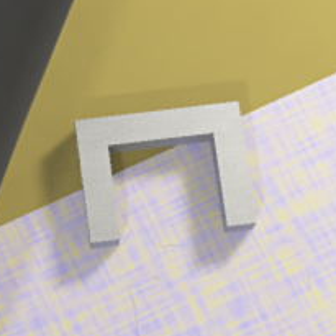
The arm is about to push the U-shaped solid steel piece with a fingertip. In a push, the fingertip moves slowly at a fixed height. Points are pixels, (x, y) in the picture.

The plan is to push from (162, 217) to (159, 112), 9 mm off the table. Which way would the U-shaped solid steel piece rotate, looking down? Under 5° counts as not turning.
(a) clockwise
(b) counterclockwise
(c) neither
c
